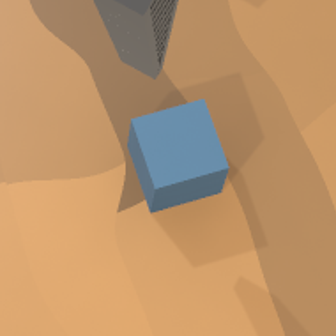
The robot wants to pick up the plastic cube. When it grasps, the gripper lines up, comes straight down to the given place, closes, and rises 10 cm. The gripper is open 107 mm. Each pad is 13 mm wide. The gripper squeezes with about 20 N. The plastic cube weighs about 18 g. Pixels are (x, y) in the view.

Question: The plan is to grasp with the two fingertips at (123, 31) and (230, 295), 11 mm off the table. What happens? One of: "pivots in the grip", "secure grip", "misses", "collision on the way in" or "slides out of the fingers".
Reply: secure grip
